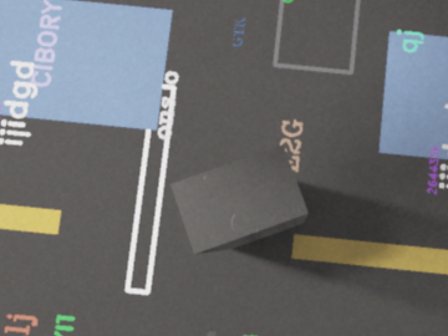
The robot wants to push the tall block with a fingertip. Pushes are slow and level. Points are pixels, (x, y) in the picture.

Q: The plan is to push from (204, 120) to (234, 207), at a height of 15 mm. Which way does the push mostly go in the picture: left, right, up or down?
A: down

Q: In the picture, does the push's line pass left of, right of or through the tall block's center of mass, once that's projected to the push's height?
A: Left of it

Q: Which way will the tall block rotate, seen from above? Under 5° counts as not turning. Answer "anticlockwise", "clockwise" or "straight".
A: anticlockwise
